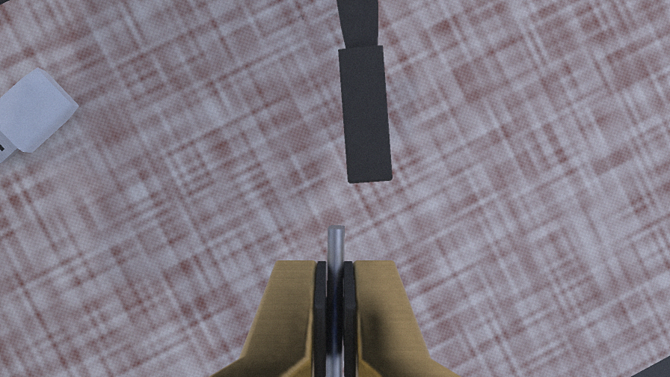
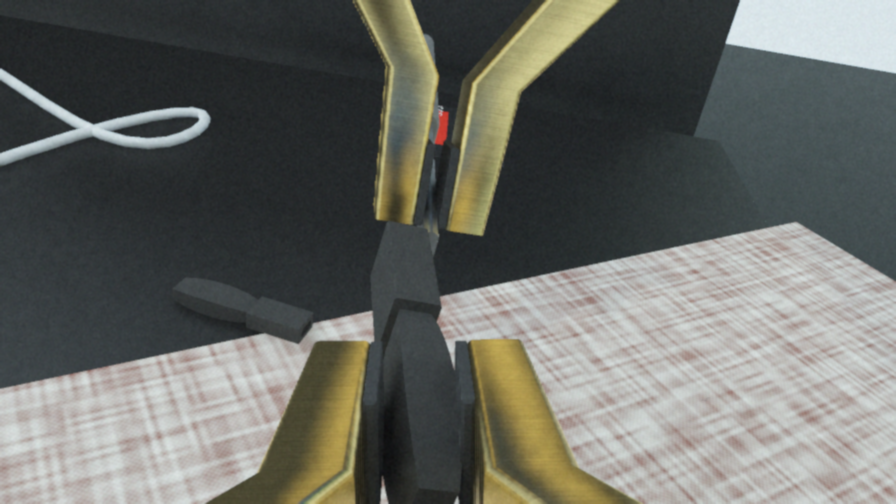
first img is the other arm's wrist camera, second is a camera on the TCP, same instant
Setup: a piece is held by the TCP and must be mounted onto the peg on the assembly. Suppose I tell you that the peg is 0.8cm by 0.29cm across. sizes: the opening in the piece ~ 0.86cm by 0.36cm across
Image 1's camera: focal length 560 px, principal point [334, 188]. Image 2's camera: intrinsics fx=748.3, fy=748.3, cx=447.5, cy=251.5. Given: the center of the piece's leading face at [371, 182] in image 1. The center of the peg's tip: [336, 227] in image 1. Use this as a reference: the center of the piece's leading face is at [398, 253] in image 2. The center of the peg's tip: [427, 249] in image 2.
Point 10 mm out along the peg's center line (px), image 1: [337, 172]
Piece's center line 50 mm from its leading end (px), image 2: [424, 474]
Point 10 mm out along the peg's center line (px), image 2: [428, 277]
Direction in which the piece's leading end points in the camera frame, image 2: [-0.12, -0.55, 0.83]
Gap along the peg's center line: 8.5 mm
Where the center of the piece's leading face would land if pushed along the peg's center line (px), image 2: [399, 229]
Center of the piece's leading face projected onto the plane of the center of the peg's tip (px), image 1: [370, 229]
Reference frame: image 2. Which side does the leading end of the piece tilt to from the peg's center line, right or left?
Left
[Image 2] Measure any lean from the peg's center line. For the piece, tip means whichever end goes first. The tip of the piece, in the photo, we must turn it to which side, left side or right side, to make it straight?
right
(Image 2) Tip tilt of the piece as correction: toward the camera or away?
As correction, the tip should be tilted 2° away from the camera.
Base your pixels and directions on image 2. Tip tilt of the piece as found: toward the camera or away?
As found, the tip is tilted 2° toward the camera.
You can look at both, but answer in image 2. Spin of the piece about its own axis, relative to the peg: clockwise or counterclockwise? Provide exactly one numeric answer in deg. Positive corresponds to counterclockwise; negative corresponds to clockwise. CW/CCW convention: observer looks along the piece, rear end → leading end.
-3
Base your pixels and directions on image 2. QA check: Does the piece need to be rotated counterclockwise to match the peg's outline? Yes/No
Yes
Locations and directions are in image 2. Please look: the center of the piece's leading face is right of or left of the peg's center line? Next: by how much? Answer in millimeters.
Left, 5.4 mm
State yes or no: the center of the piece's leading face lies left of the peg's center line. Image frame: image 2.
Yes
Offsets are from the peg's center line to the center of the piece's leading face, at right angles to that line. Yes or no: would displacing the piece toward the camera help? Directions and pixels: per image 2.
No
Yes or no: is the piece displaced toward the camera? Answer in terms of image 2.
Yes
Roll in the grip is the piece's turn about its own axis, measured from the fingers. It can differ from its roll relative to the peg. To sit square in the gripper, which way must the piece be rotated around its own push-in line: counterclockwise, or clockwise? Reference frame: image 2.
It must be rotated counterclockwise, by 16 degrees.
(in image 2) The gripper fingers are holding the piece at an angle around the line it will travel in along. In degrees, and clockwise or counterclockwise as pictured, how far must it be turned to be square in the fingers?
16 degrees, counterclockwise
